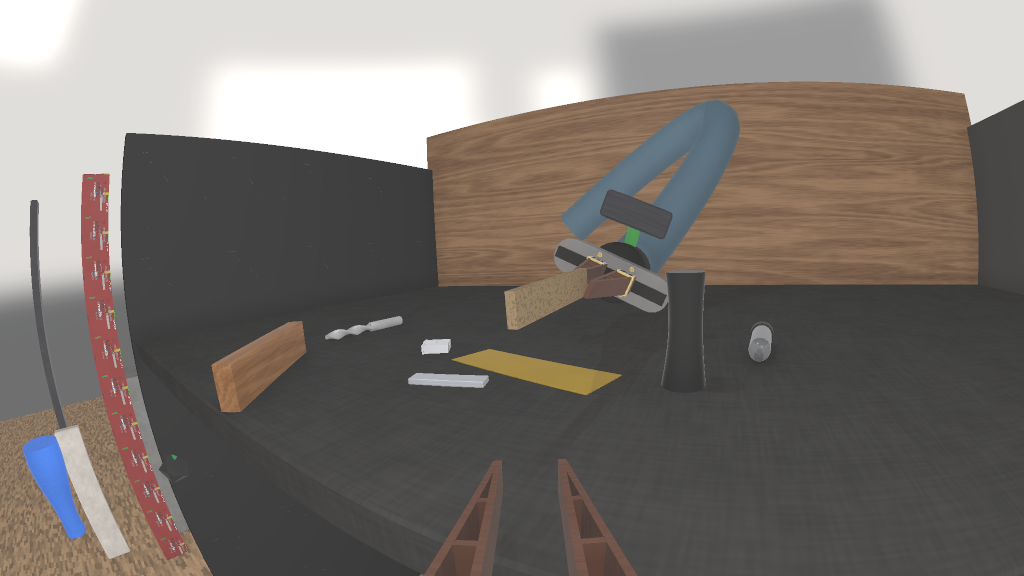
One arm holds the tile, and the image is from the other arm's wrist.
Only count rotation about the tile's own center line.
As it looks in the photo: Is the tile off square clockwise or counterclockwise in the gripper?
counterclockwise
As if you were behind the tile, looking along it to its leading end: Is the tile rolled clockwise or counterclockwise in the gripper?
clockwise
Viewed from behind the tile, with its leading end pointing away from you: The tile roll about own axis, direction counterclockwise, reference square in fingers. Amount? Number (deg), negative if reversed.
-26
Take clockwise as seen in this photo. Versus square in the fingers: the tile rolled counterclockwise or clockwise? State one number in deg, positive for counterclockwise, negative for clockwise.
26
